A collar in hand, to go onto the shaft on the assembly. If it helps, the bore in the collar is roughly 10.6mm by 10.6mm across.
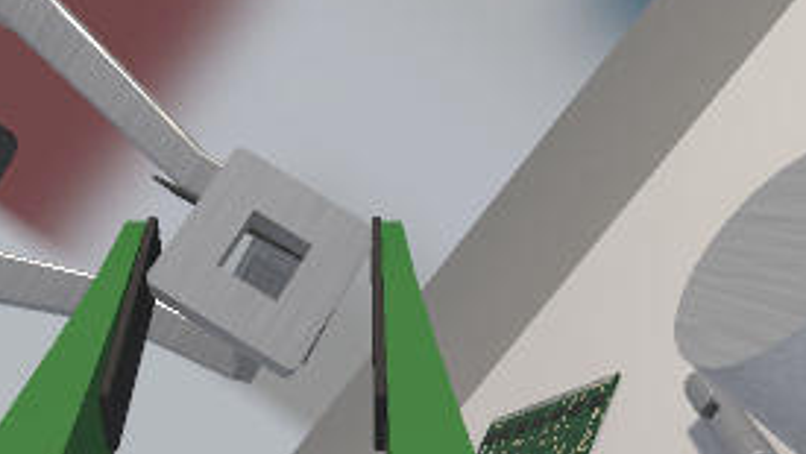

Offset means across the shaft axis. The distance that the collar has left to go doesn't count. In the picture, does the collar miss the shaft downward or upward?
It misses upward in the picture.

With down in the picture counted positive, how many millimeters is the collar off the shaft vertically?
-3.8 mm

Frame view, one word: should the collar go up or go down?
down

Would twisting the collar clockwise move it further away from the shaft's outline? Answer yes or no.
Yes

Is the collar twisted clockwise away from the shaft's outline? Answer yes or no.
Yes

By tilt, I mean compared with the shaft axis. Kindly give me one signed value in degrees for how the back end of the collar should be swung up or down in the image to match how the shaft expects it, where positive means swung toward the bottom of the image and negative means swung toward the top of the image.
+12°

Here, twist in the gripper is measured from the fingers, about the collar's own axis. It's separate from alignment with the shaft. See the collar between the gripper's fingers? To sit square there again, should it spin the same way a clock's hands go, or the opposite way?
It should spin the opposite way to a clock's hands, by 30°.

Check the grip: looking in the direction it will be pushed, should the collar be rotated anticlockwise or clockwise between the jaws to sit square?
It should be rotated anticlockwise between the jaws.

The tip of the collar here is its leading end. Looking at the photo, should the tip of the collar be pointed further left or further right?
It should be pointed further right.

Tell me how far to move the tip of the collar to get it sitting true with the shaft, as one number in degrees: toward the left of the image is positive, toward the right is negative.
-9°

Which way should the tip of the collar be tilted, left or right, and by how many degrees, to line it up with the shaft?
Right, 9 degrees
